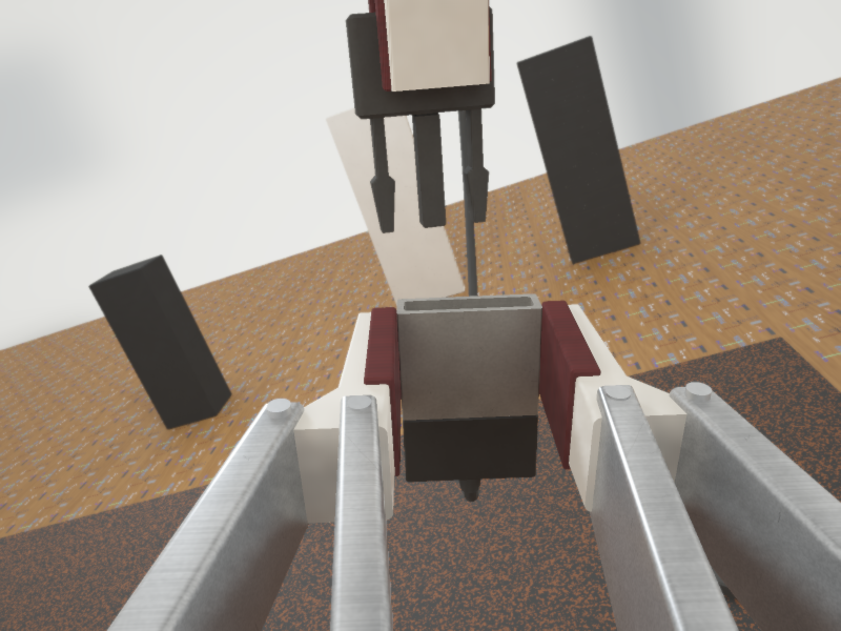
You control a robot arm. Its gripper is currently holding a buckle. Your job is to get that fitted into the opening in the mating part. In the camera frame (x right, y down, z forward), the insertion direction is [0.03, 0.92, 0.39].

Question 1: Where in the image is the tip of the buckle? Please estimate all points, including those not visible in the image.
(432, 225)
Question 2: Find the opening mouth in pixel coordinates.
(468, 303)
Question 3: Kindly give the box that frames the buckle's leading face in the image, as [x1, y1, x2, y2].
[380, 217, 486, 233]
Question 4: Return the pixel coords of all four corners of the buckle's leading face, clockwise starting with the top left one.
(380, 228), (480, 217), (486, 221), (382, 233)
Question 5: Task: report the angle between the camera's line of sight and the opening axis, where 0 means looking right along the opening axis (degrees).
68
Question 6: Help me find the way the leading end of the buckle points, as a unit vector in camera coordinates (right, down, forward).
[0.07, 0.93, 0.36]
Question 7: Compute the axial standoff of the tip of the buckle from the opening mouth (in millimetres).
15.0
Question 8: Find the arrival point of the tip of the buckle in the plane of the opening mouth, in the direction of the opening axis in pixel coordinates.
(434, 277)
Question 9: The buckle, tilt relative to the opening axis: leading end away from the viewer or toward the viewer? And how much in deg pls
1 deg toward
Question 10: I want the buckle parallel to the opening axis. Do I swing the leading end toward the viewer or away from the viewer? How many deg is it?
1 deg away
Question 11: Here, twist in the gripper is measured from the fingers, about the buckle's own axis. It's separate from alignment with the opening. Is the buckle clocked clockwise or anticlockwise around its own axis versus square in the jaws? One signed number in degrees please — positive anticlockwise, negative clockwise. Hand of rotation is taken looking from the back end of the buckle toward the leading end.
0
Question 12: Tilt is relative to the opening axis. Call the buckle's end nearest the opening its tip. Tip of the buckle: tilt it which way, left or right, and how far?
2° to the left
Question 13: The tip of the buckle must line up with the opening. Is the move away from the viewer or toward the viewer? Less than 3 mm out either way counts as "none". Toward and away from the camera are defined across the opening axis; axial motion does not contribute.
Toward
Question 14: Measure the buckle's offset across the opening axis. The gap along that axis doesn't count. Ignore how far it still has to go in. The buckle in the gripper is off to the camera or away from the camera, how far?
Away from the camera, 20.2 mm.
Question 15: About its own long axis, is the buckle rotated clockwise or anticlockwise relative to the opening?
Anticlockwise
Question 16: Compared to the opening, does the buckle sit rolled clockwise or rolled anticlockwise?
Anticlockwise
